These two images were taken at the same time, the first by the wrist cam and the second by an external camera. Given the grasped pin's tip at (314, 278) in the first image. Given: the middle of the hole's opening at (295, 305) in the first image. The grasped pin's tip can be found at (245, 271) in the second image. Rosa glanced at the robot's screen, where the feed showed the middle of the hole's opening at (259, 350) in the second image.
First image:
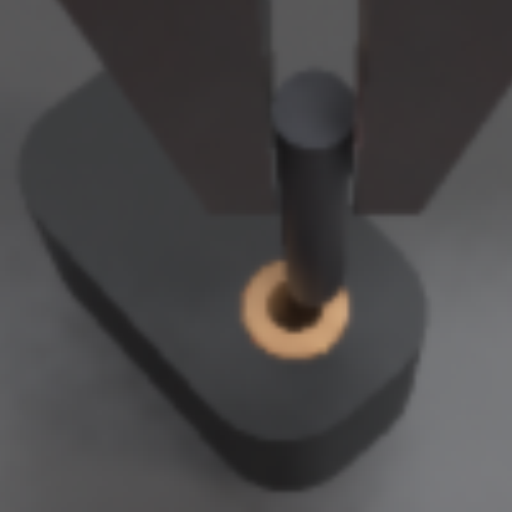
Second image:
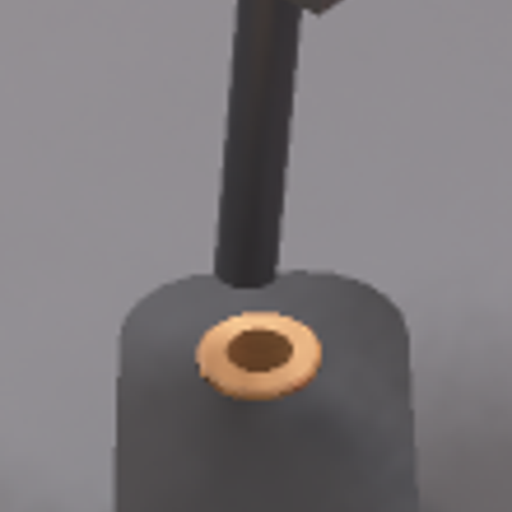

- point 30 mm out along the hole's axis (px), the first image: (290, 172)
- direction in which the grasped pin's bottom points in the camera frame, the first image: [0.00, 0.18, 0.98]
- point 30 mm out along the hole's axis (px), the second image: (257, 104)
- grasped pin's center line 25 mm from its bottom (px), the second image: (265, 50)
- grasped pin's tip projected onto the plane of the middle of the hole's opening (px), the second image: (246, 338)
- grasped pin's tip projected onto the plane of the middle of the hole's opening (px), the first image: (314, 309)
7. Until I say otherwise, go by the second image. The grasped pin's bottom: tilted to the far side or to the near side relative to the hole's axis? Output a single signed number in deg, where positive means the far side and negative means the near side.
-5.4
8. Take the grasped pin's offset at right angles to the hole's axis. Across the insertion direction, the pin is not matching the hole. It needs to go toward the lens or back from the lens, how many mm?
Toward the lens, 2 mm.
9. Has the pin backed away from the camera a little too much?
Yes
